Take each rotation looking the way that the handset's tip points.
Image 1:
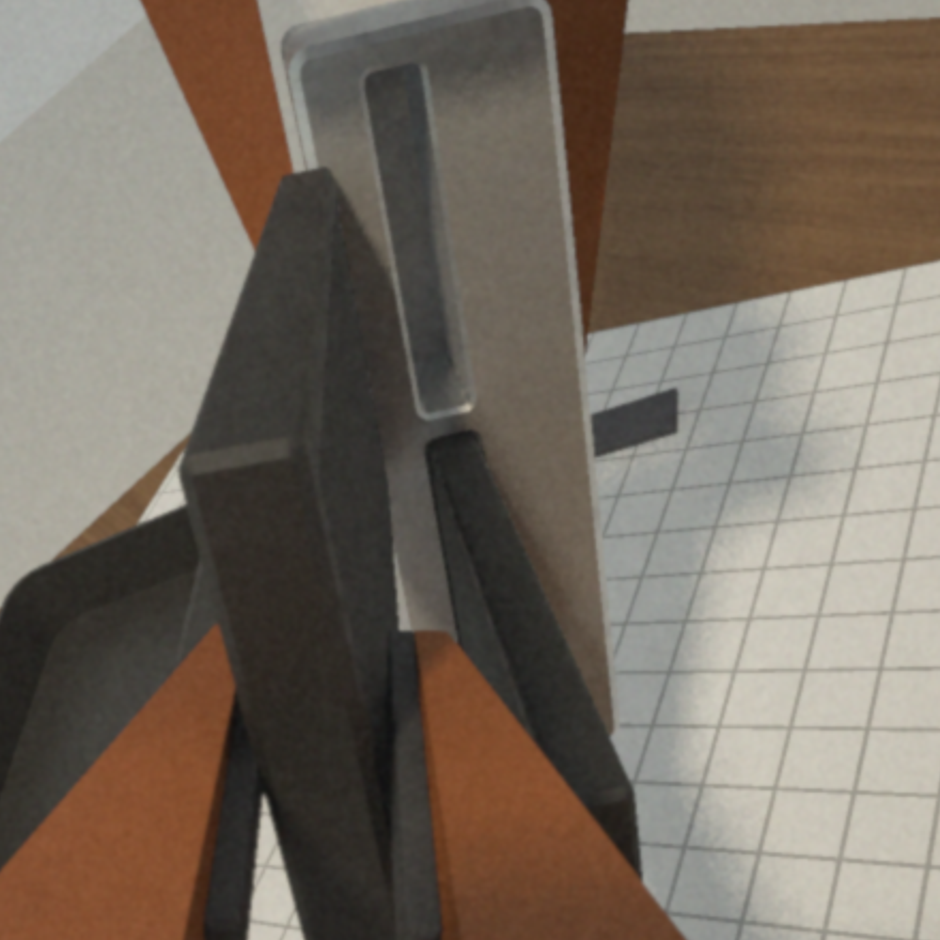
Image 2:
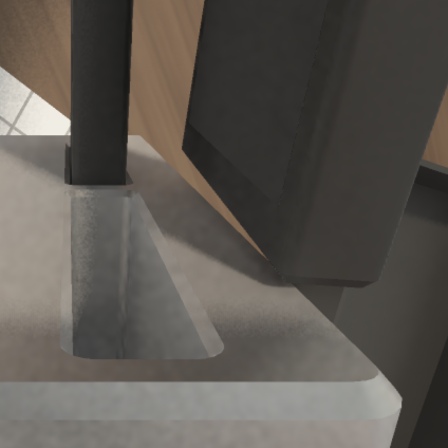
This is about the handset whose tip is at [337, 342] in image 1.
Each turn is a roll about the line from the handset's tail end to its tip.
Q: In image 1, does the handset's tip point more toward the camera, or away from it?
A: Away

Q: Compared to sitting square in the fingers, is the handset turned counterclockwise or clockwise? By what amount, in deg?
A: Counterclockwise, 12°
